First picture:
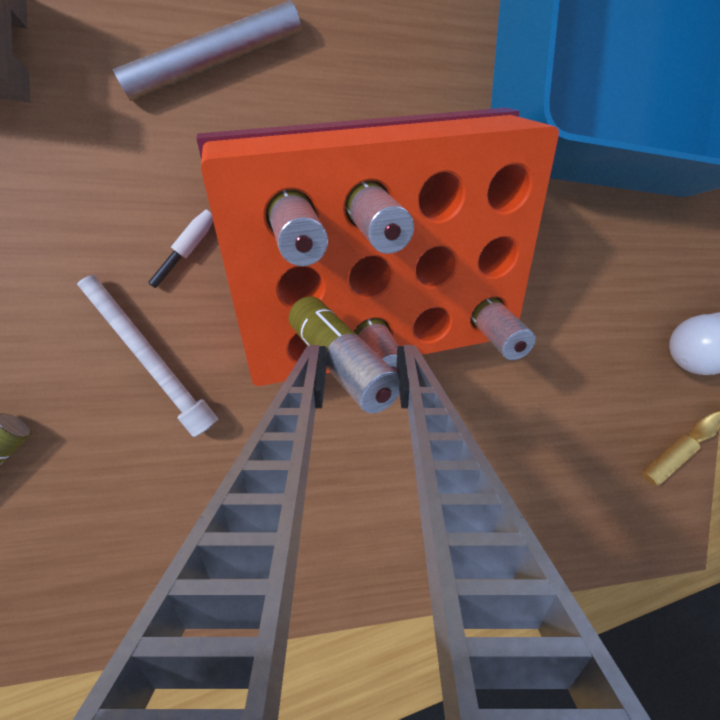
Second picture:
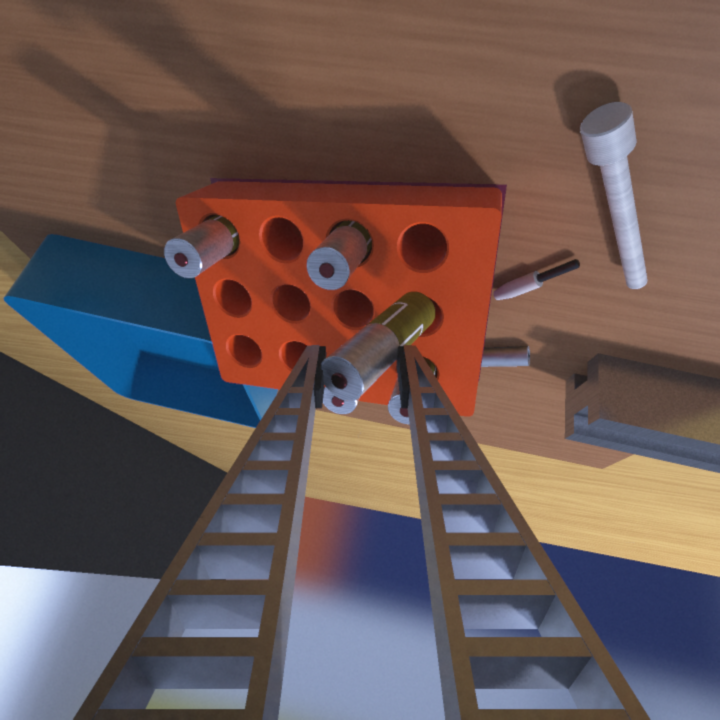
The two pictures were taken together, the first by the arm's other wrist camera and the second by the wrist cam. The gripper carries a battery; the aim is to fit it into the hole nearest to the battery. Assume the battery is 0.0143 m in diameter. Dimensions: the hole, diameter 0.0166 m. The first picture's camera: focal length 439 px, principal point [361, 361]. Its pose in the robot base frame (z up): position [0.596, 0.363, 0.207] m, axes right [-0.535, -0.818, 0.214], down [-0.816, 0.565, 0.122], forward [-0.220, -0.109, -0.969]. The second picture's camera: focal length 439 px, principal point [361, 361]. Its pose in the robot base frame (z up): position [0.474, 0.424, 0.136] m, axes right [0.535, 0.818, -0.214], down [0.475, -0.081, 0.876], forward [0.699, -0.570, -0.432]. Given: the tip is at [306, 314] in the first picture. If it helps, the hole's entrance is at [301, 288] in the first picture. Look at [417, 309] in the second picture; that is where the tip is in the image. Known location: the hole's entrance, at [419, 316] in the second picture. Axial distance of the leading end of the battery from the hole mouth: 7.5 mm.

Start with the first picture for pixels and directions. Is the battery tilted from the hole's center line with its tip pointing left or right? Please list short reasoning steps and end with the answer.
Tip at [306, 314]
50 mm back along its center line: [382, 393]
If it were straight, that would be at [337, 404]
The difference has a component of 46.8 px right
At about 3.61 px/mm, that's 46.8 / 3.61 = 13.0 mm
Its rear end leans asin(13.0 / 50) = 15° that way, so its tip points left
Answer: Left
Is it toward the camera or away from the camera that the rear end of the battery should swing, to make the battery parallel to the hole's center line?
Toward
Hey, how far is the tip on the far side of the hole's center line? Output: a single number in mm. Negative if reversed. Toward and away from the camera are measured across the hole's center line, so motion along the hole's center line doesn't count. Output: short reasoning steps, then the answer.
The first picture: tip at [306, 314], hole at [301, 288]
The second picture: tip at [417, 309], hole at [419, 316]
Let g be the gap along the axis, d the offset away from the first picture's camera, and s the offset to the right in the first picture
s ≈ -1.1 mm
In the first picture it looks 9.1 mm out along the axis: 0.46 g + 0.89 d + 0.01 s = 9.1
In the second picture it looks -1.9 mm out along the axis: 0.48 g - 0.8 d + 0.36 s = -1.9
Solving: g = 7.5 mm, d = 6.4 mm
Answer: +6.4
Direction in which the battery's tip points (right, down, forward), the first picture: [-0.51, -0.53, 0.68]
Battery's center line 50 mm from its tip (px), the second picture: [340, 379]
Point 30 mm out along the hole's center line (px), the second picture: [405, 359]
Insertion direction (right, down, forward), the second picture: [0.26, -0.55, 0.80]
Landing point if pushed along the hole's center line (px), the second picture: [420, 300]
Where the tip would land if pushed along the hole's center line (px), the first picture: [303, 304]
